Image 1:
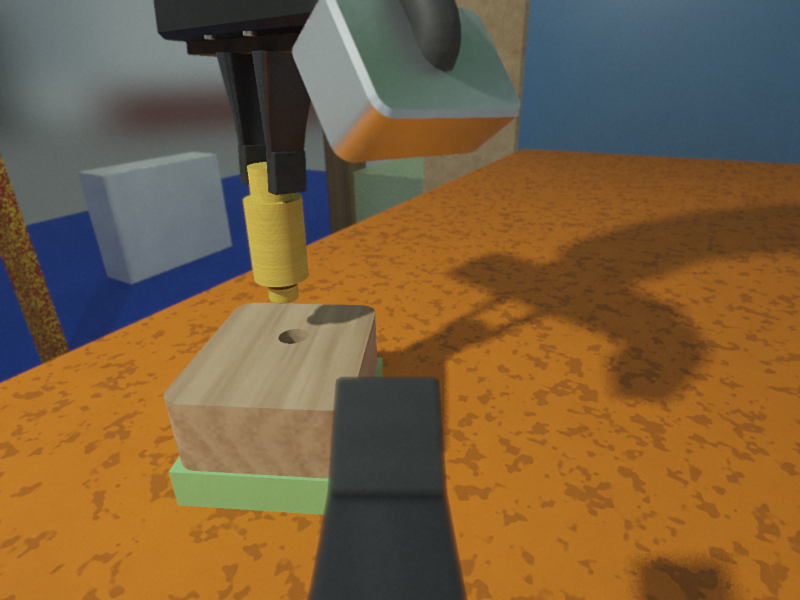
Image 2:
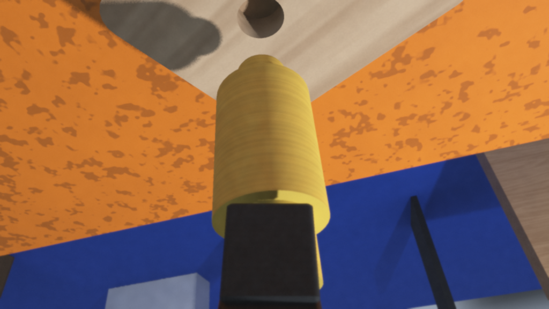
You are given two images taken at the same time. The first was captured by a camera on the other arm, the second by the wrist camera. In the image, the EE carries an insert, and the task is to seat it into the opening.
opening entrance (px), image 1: [293, 336]
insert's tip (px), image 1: [284, 297]
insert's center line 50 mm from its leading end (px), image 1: [272, 198]
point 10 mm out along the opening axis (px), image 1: [291, 318]
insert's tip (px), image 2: [261, 73]
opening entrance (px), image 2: [260, 18]
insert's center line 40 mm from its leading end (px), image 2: [268, 183]
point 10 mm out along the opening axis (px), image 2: [262, 37]
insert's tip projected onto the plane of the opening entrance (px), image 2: [258, 35]
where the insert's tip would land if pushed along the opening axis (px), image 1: [288, 331]
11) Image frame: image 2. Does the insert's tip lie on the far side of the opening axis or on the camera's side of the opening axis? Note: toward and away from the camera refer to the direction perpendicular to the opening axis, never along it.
far side
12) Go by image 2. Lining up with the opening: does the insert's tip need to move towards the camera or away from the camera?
towards
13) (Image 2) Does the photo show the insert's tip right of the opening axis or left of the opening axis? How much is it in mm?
left, 1 mm
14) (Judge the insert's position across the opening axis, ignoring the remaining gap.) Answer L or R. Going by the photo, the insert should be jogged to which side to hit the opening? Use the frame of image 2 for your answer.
R
